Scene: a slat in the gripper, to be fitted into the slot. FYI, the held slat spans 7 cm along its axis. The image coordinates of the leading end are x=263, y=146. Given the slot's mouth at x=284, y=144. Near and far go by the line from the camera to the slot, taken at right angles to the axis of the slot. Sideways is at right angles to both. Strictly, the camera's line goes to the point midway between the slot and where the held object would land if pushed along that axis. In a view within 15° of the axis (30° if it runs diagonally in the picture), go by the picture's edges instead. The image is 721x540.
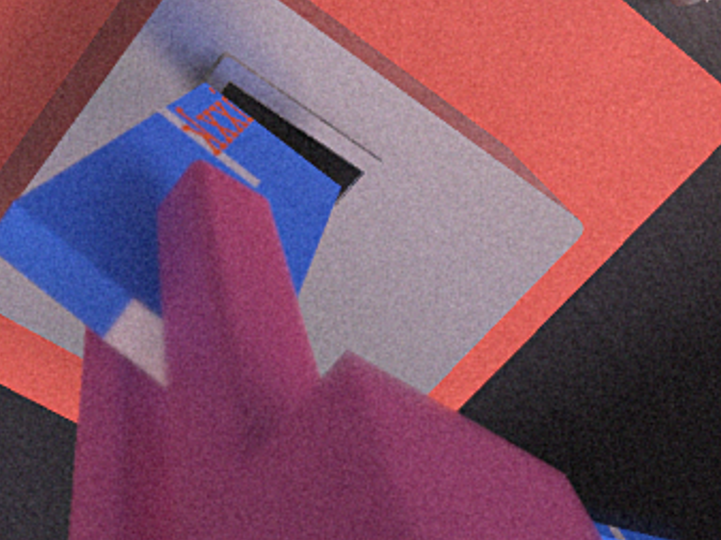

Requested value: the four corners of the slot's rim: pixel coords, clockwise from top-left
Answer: x=230, y=82, x=361, y=173, x=336, y=202, x=204, y=115

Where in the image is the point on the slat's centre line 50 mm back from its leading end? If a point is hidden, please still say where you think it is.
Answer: x=178, y=247

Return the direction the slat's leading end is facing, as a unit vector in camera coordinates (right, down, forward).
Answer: [0.25, -0.22, 0.94]

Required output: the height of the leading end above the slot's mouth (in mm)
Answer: 9 mm

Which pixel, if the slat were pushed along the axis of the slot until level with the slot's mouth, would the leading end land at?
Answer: x=255, y=124

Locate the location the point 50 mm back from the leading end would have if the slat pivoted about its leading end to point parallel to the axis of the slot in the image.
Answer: x=335, y=332

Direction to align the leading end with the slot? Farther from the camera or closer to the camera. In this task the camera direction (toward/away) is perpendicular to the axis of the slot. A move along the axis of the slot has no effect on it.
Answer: Farther

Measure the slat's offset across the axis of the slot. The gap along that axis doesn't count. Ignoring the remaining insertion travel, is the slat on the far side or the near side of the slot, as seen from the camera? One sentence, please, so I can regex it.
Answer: It is on the near side.

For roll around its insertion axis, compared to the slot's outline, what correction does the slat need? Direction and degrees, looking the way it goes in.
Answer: Clockwise 2°

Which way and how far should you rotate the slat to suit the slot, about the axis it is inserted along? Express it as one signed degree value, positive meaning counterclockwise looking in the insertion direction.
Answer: -2°

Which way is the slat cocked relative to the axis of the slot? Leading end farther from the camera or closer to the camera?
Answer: Farther

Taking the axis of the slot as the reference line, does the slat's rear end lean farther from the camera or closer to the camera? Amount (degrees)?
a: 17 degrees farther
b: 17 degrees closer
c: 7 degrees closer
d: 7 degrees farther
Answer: b

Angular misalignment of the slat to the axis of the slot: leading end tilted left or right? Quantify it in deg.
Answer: Right, 13 degrees

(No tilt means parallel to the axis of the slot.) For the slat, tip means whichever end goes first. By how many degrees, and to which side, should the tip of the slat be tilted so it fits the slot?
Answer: 13° to the left
